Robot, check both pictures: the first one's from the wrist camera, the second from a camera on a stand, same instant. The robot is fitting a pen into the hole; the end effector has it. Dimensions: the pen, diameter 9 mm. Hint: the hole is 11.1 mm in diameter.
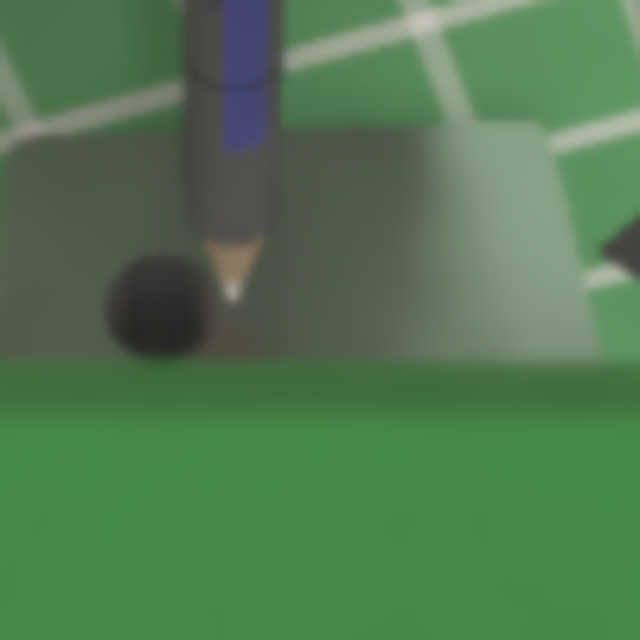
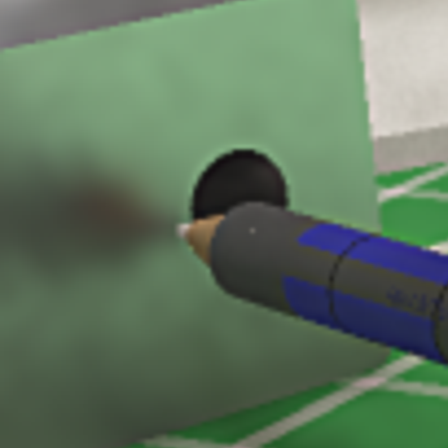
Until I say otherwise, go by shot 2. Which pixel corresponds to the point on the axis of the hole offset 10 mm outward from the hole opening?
x=298, y=222
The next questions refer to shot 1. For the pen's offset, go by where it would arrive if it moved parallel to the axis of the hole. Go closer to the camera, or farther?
Closer.
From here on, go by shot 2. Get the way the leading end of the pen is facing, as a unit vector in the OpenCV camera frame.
[-0.65, -0.20, 0.73]
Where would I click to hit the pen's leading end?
x=180, y=230
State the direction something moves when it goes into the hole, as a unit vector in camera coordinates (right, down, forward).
[-0.65, -0.20, 0.73]
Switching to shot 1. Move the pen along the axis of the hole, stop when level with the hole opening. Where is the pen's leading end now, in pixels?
x=232, y=296
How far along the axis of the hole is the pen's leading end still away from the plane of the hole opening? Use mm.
0 mm
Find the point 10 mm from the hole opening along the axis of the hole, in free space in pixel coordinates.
x=159, y=230
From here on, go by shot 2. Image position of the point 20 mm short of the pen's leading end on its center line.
x=299, y=265
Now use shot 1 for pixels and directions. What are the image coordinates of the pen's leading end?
x=232, y=295
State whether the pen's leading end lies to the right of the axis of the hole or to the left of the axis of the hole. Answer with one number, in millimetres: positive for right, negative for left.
7
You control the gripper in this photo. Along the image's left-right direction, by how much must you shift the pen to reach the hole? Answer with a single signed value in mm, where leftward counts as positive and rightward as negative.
+7 mm
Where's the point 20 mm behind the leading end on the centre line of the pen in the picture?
x=232, y=141
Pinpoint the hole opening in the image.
x=161, y=306
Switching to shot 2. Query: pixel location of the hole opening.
x=240, y=206
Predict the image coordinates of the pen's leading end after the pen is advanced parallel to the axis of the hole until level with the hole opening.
x=180, y=229
